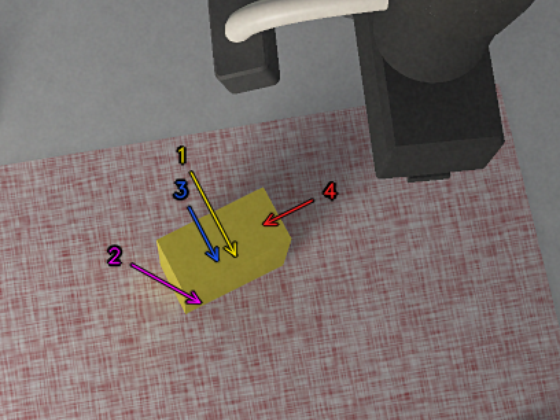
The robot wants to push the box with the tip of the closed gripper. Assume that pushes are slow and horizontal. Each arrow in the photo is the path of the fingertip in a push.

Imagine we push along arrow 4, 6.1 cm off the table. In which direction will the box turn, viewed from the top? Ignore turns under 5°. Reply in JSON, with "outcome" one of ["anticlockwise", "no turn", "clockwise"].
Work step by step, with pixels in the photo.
The push goes from (312, 200) to (264, 224).
In the photo, it goes mostly left.
The center of mass is at (222, 253). Projected to the push's height, it's at (223, 244).
The push's line passes through the center of mass.
Pushing left, through the center of mass, slides it with almost no turn.
Answer: {"outcome": "no turn"}
